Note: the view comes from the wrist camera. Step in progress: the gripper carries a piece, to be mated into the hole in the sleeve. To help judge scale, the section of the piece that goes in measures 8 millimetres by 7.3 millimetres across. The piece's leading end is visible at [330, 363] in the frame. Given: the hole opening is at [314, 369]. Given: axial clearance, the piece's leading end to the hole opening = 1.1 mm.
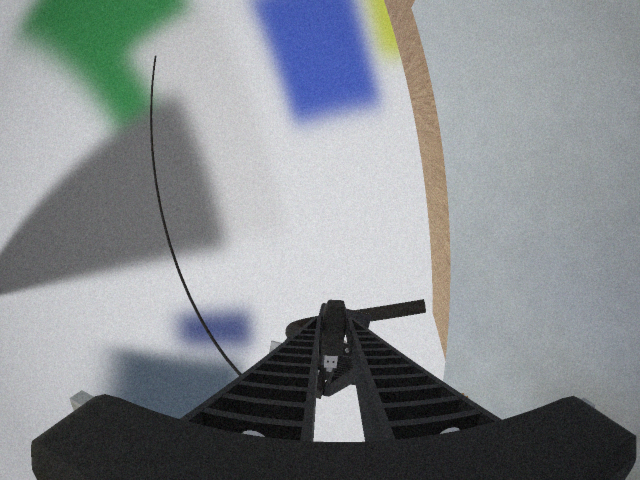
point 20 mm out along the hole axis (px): [315, 347]
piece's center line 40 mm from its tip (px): [334, 315]

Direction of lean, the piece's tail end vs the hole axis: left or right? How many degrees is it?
right, 1°

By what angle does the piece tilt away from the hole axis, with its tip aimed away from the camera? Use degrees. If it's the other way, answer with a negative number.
0
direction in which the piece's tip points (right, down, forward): [-0.06, 0.94, 0.33]
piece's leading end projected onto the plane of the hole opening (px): [330, 365]
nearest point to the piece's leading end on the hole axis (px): [314, 368]

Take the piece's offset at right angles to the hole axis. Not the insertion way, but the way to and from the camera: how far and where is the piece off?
5.1 mm too far from the camera
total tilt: 1°
